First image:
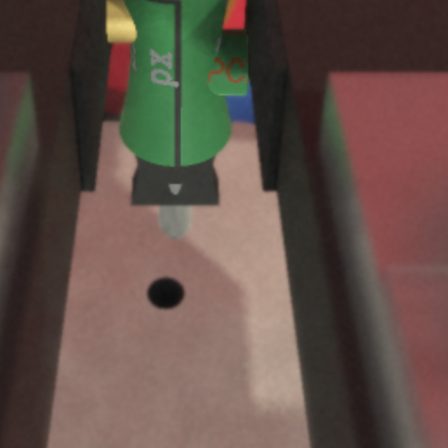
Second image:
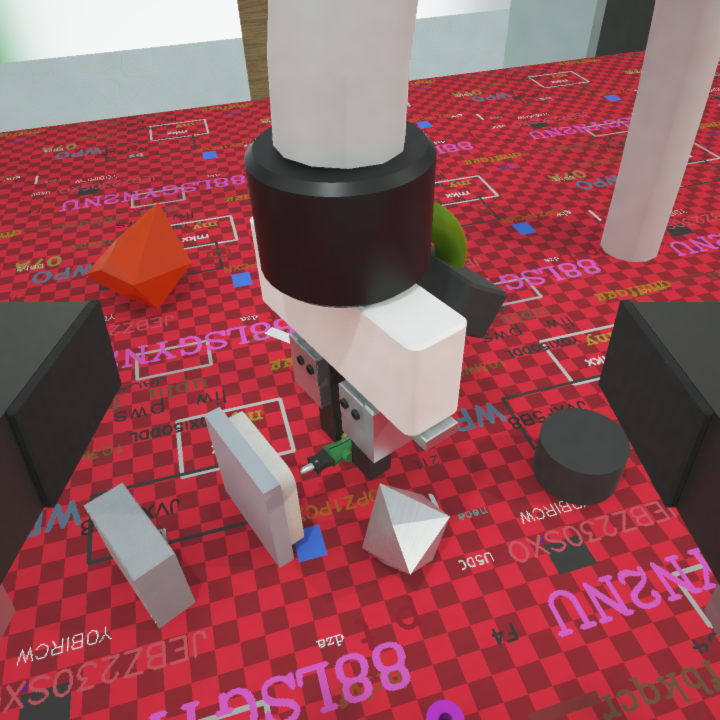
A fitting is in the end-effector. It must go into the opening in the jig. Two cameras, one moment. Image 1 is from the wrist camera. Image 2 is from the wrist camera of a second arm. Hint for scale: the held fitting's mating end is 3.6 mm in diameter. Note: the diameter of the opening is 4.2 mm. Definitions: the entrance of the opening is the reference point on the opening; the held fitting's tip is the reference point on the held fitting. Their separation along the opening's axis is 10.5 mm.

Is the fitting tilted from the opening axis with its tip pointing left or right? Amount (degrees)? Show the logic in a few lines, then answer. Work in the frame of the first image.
Tip at (175, 232)
30 mm back along its center line: (175, 11)
If it were straight, that would be at (174, 11)
The difference has a component of 0.8 px right
At about 11.0 px/mm, that's 0.8 / 11.0 = 0.1 mm
Its tail end leans asin(0.1 / 30) = 0° that way
Answer: 0 degrees
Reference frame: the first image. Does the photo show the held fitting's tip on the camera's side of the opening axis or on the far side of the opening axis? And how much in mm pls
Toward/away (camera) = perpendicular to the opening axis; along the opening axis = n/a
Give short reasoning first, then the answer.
The first image: tip at (175, 232), opening at (165, 293)
The second image: tip at (300, 472), opening at (280, 482)
Let g be the gap along the axis, d the offset away from the first image's camera, and s the offset to the right in the first image
s ≈ 1.1 mm
In the first image it looks 6.3 mm out along the axis: 0.59 g + 0.81 d - 0.01 s = 6.3
In the second image it looks 10.3 mm out along the axis: 0.97 g - 0.19 d + 0.13 s = 10.3
Solving: g = 10.5 mm, d = 0.1 mm
Answer: Far side, 0.1 mm
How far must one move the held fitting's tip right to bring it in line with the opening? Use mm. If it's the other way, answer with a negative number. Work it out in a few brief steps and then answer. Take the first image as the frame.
Tip at (175, 232), opening at (165, 293)
Gap along the axis ≈ 10.5 mm
Pushed straight in, it lands at (175, 292)
Its miss has a component of 9.5 px right
Scale that way ≈ 8.44 px/mm
Offset = 9.5 / 8.44 = 1.1 mm
Answer: -1.1
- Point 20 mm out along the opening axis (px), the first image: (164, 172)
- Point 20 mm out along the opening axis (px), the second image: (316, 461)
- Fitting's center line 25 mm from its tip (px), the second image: (344, 447)
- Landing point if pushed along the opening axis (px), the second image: (281, 483)
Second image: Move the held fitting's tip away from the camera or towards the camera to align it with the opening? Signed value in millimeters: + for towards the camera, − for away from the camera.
-0.6
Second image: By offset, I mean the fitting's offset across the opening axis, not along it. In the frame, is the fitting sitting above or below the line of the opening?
Below
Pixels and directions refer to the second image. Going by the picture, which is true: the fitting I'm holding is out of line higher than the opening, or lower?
lower
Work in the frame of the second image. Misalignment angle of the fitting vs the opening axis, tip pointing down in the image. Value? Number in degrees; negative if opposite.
0
